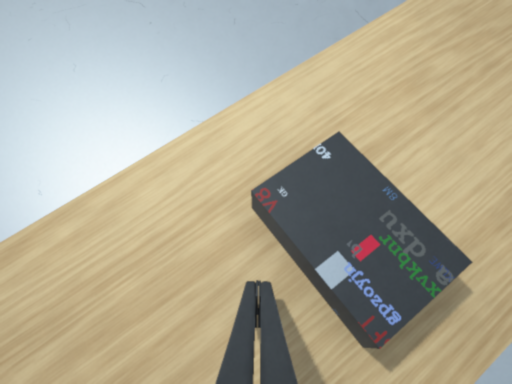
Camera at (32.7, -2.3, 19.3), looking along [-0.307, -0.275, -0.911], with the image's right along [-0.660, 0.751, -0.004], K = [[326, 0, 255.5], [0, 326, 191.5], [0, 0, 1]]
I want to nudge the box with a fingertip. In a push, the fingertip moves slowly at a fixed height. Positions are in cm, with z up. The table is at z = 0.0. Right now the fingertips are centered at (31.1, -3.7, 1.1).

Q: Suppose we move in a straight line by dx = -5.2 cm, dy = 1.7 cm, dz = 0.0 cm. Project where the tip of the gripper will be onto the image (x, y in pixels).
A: (340, 243)

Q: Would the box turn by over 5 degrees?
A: No.
